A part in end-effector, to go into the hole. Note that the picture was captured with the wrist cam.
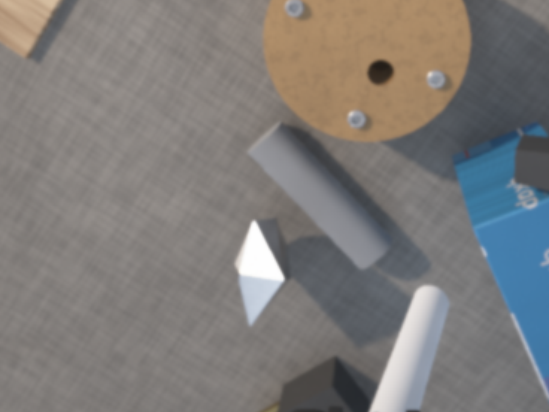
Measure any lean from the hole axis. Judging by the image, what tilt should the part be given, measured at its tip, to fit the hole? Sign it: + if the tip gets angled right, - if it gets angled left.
-15°

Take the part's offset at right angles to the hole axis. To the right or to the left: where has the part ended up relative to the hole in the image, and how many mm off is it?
To the right, 9.2 mm

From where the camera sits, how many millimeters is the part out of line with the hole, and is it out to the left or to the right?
9.2 mm, to the right

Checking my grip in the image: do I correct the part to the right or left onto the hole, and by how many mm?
Left, 9.2 mm

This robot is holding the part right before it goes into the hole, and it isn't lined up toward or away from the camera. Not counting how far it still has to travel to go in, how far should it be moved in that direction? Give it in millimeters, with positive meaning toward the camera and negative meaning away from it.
+41.5 mm

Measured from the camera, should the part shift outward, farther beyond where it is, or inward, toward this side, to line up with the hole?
Inward
